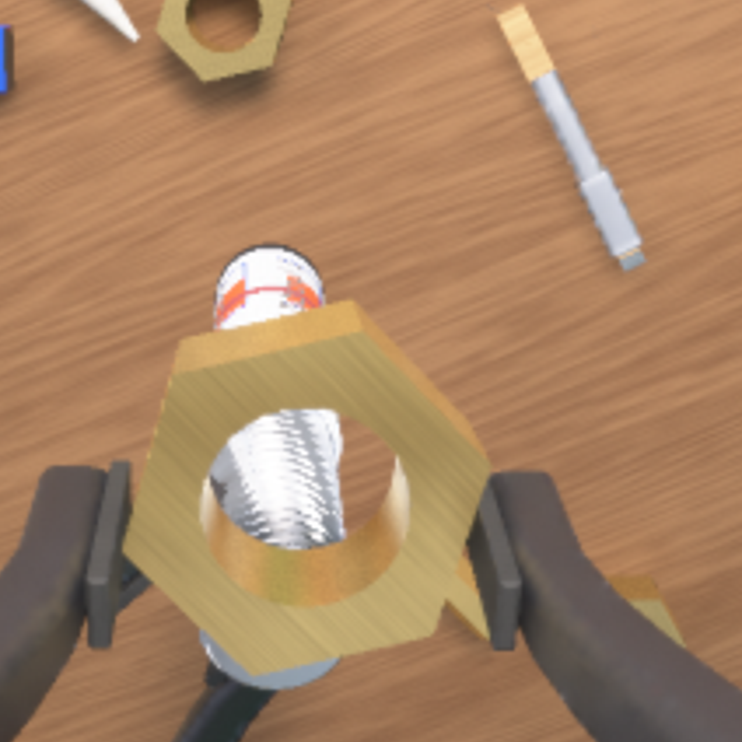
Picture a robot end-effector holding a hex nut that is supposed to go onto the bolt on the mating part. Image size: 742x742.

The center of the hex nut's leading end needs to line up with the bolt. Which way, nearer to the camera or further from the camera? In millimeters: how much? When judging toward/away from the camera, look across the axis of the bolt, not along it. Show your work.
Leading end at x=301, y=460, bolt at x=276, y=629
Gap along the axis ≈ 16.8 mm
Pushed straight on, it lands at x=297, y=400
Its miss has a component of 228.0 px nearer to the camera
Scale that way ≈ 7.28 px/mm
Offset = 228.0 / 7.28 = 31.3 mm
Answer: further, 31.3 mm
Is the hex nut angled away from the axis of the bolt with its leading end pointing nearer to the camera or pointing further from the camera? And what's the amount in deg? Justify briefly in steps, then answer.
Leading end at x=301, y=460
10 mm back along its center line: x=303, y=488
If it were straight, that would be at x=303, y=502
The difference has a component of 13.2 px nearer to the camera
At about 8.82 px/mm, that's 13.2 / 8.82 = 1.5 mm
Its tail end leans asin(1.5 / 10) = 9° that way, so its leading end points further from the camera
Answer: further, 9 degrees
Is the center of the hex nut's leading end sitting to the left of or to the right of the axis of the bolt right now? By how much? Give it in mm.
right, 3.5 mm
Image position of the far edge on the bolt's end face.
x=279, y=688
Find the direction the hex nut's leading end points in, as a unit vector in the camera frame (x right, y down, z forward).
[-0.02, -0.15, 0.99]
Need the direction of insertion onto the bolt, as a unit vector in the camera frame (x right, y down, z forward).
[-0.02, -0.29, 0.96]
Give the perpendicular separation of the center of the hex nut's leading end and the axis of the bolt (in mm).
31.5 mm
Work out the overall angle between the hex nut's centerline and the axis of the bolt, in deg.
9 degrees
